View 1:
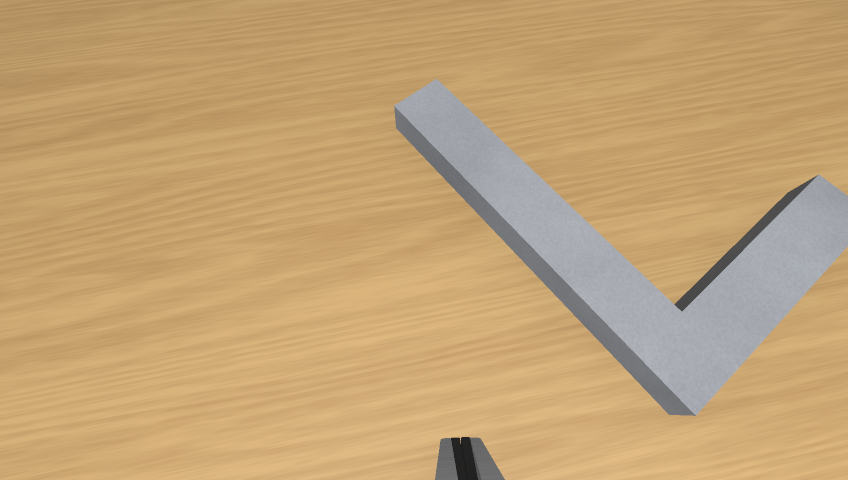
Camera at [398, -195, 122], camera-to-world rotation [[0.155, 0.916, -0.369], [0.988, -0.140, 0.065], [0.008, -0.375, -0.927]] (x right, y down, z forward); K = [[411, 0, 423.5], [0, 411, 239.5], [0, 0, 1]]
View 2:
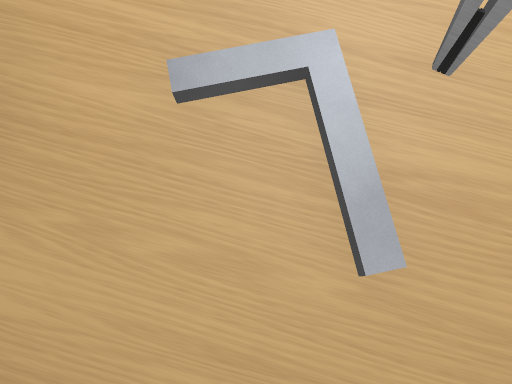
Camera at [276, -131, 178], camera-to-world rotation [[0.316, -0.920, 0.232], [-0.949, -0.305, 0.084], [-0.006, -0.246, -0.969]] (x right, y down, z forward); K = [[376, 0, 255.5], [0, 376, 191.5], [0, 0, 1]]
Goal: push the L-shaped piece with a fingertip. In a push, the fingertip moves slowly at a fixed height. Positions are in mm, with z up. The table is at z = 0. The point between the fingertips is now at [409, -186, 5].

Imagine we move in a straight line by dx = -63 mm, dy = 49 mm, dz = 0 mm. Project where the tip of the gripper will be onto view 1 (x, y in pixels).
[574, 201]

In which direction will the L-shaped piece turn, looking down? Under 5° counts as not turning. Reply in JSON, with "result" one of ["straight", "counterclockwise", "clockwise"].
{"result": "clockwise"}
